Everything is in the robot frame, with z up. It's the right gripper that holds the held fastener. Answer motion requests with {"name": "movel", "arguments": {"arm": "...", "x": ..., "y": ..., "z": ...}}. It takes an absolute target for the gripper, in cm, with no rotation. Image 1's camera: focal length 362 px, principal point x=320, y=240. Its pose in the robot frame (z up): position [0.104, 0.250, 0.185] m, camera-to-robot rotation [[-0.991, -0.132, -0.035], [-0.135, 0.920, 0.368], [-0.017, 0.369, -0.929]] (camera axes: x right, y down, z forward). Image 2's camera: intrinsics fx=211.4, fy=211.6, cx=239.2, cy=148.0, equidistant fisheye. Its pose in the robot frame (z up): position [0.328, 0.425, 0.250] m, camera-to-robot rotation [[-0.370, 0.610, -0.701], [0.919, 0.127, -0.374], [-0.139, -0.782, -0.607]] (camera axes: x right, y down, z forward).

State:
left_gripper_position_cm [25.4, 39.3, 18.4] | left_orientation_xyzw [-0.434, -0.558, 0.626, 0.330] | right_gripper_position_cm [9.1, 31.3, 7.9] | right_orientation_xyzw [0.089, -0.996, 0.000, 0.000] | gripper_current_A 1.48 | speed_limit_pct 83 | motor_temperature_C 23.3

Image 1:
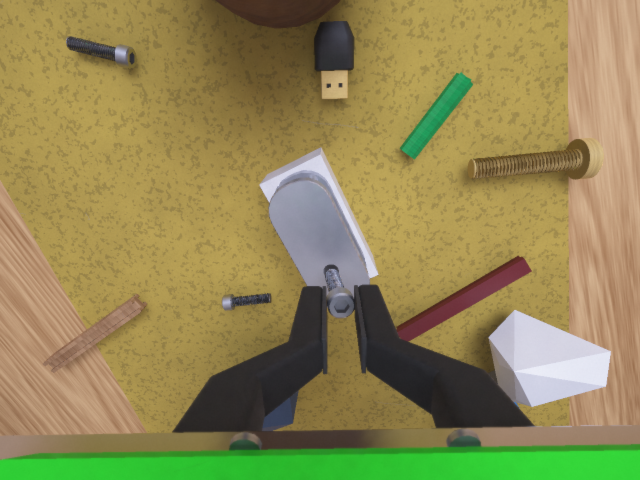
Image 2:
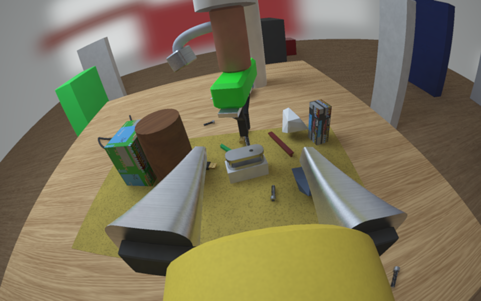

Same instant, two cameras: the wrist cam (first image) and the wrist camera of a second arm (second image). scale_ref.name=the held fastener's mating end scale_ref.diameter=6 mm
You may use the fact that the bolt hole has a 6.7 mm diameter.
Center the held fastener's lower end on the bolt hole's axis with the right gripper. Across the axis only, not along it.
{"name": "movel", "arguments": {"arm": "right", "x": 9.1, "y": 31.6, "z": 7.9}}
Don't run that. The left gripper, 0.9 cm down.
{"name": "movel", "arguments": {"arm": "left", "x": 25.4, "y": 39.3, "z": 17.5}}
